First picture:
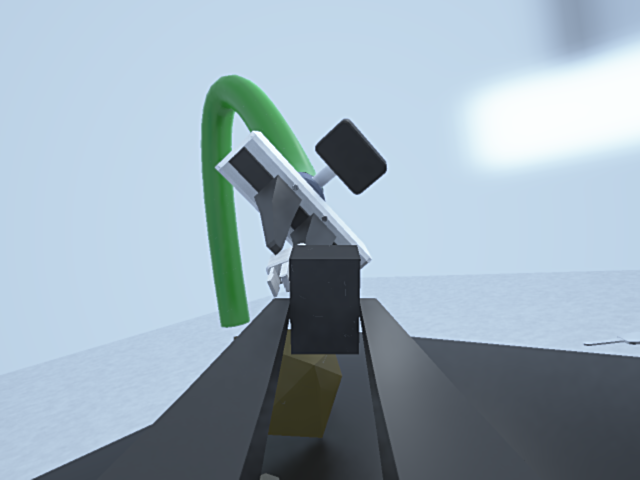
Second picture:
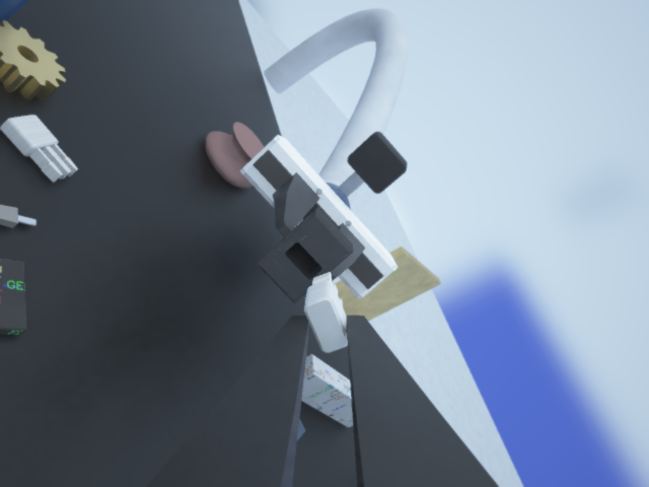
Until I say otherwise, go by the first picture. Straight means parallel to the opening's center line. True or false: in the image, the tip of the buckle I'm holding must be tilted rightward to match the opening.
False
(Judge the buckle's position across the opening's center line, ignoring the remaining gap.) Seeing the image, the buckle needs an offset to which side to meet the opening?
The right
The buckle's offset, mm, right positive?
-16 mm
